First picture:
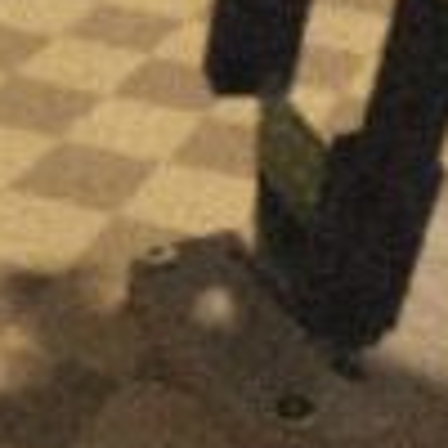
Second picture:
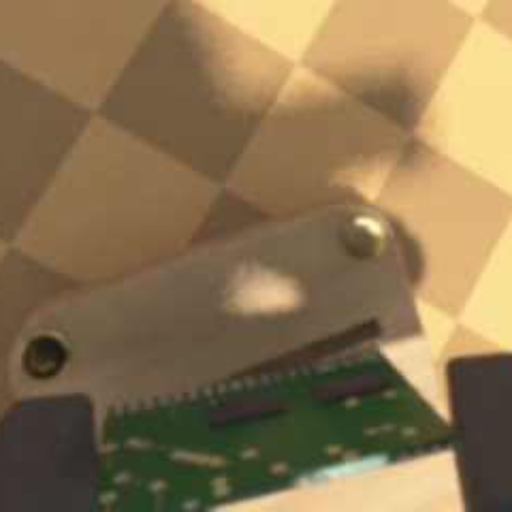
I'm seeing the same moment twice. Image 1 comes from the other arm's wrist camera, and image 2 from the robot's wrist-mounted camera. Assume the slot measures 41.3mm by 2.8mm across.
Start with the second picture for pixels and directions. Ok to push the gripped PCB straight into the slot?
No. Tilt the gripped PCB's back end 2° left, pivoting on its leading end. Roll it 11° counterclockwise, as seen from its back end. Then push it straight in.
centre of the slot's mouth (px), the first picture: (293, 310)
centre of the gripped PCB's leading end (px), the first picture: (294, 305)
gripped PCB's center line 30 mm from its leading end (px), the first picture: (301, 133)
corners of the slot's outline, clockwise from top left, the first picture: (226, 249), (241, 246), (369, 378), (353, 383)
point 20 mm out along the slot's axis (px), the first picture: (302, 200)
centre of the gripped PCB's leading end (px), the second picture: (248, 382)
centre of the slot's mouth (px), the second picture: (248, 379)
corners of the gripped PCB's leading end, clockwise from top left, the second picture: (104, 406), (379, 349), (380, 360), (105, 418)
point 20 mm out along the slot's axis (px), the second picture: (263, 438)
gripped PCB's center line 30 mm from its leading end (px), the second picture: (284, 474)
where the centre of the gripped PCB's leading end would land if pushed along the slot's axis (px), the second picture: (248, 380)
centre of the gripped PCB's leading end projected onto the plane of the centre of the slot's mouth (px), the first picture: (294, 310)

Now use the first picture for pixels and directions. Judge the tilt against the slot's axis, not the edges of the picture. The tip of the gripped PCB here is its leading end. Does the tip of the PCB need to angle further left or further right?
Further left
